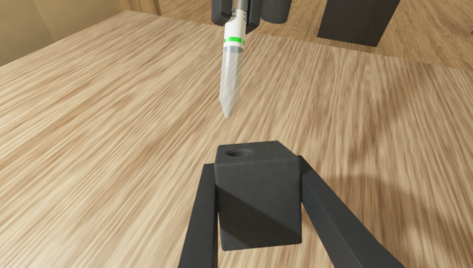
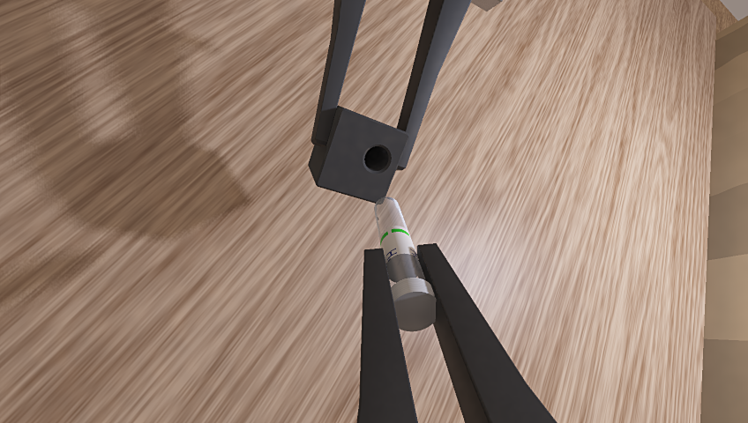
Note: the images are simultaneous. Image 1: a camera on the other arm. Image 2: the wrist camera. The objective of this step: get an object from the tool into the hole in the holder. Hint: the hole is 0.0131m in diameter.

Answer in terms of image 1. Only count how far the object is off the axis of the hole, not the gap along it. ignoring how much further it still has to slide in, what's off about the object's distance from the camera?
it's too far
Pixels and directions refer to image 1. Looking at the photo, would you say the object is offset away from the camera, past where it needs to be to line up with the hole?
Yes
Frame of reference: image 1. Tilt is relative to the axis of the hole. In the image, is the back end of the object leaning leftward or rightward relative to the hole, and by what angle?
Rightward, 9°
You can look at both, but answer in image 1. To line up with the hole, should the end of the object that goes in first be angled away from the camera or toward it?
away
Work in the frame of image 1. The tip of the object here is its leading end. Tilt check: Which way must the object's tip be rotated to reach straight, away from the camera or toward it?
The tip must be rotated 7° away from the camera.
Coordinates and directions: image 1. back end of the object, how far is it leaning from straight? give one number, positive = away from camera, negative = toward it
+7°
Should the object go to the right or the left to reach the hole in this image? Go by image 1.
The right
